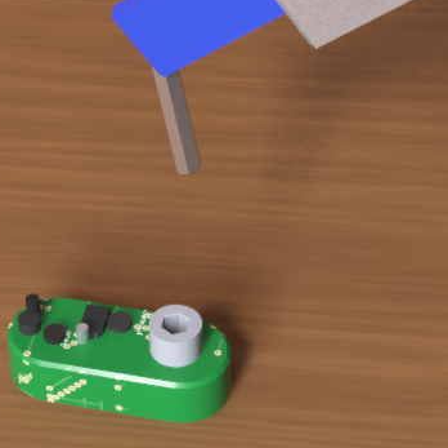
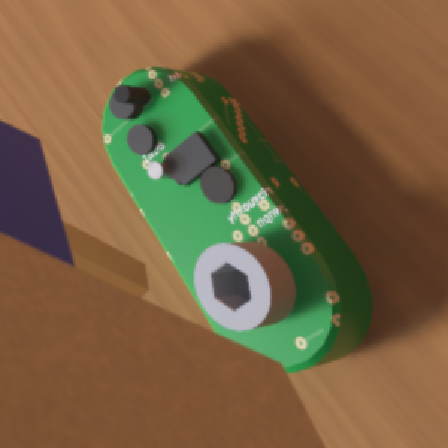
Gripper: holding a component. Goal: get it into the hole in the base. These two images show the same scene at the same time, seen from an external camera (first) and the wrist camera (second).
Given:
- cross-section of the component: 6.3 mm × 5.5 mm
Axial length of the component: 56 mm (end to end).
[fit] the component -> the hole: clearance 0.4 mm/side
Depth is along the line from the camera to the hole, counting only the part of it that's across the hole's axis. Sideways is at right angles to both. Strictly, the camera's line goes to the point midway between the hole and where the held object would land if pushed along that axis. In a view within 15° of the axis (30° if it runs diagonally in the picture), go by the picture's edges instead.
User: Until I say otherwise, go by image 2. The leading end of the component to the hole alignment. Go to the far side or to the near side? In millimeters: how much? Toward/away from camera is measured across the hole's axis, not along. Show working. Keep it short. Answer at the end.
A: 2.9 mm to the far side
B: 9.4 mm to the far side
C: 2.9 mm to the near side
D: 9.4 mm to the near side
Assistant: Image 2: tip at [129, 281], hole at [230, 286]
Image 1: tip at [189, 169], hole at [175, 323]
Let g be the gap along the axis, d the offset away from image 2's camera, and s the offset downward in image 2
s ≈ -2.1 mm
In image 2 it looks 11.7 mm out along the axis: 0.48 g + 0.88 d + 0.01 s = 11.7
In image 1 it looks 35.4 mm out along the axis: 0.7 g - 0.58 d - 0.42 s = 35.4
Solving: g = 41.6 mm, d = -9.4 mm
Answer: B
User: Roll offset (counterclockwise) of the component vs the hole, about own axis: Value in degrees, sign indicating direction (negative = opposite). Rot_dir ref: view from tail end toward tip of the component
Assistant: 12
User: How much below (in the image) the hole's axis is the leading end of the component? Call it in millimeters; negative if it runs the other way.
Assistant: -2.1
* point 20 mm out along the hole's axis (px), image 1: [174, 263]
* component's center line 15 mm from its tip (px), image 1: [176, 111]
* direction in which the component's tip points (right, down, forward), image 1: [0.24, 0.84, 0.49]
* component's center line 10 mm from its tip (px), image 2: [83, 258]
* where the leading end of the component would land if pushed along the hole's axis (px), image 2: [282, 265]
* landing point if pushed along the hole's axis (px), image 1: [191, 297]
